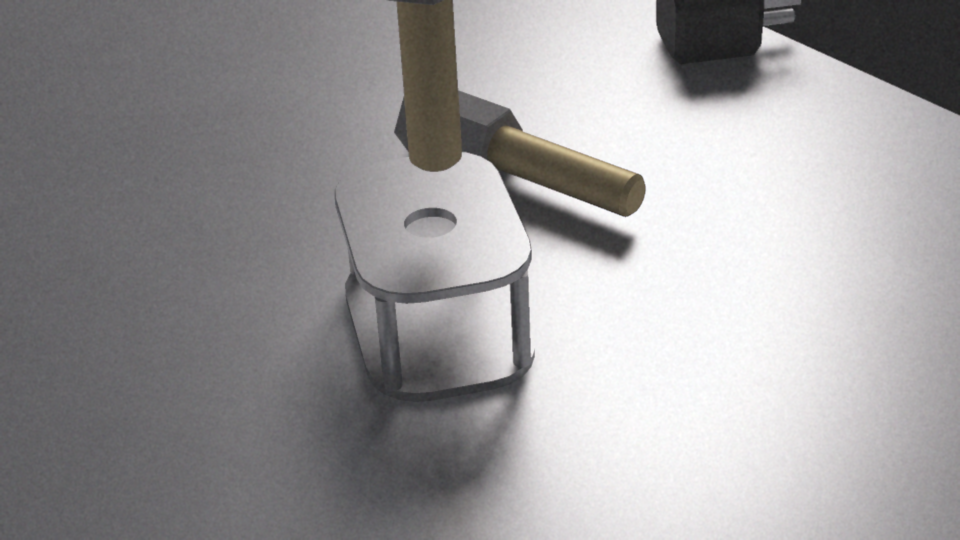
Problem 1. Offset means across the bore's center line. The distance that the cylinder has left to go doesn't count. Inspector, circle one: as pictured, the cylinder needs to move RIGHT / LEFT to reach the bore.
Left

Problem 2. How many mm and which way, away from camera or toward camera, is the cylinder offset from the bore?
2.0 mm away from the camera.
